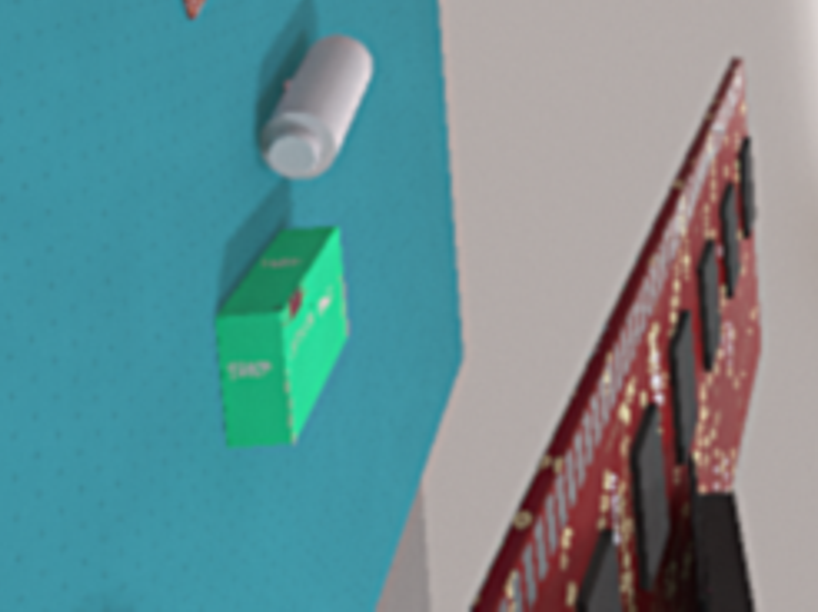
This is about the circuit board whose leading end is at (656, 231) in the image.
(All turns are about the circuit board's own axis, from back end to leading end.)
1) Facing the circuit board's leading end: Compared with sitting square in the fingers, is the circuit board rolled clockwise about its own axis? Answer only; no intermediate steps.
Yes
